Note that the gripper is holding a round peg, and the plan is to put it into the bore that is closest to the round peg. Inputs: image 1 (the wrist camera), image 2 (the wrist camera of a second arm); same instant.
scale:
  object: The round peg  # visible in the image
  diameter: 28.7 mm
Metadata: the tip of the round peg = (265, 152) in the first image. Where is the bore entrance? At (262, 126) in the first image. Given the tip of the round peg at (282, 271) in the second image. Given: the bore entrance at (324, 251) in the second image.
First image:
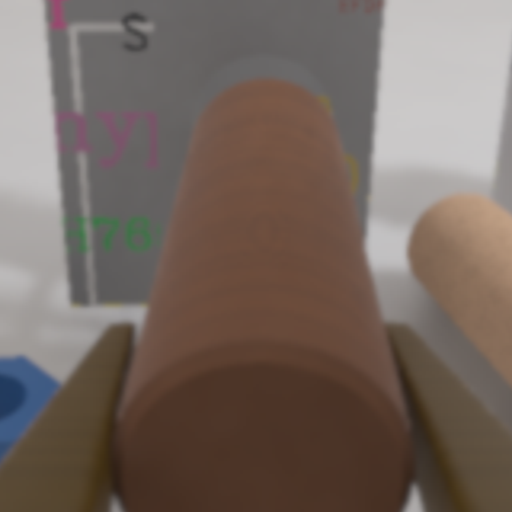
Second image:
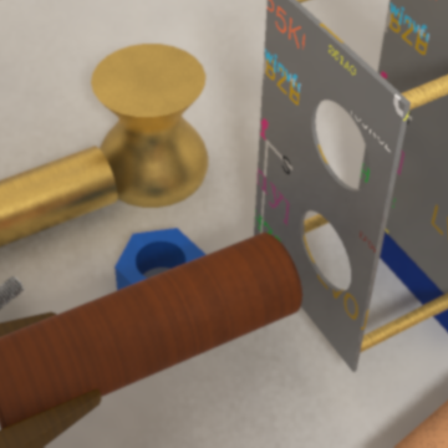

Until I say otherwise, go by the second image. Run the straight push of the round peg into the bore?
Yes. It's lined up and straight, so guide it straight in.

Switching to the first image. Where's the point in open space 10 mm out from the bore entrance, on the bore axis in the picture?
(264, 140)

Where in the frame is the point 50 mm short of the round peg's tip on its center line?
(264, 256)

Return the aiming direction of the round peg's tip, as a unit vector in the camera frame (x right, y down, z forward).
[0.04, -0.46, 0.89]

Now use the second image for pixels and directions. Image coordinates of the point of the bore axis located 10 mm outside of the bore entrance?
(300, 262)

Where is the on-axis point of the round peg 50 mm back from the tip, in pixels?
(146, 327)

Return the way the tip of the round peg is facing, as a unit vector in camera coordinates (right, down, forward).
[0.90, -0.32, 0.29]

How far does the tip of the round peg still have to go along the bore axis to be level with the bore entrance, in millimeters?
17 mm

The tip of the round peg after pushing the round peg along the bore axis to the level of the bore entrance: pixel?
(324, 251)

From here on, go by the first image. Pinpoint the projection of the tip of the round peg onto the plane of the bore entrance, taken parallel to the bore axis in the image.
(262, 127)
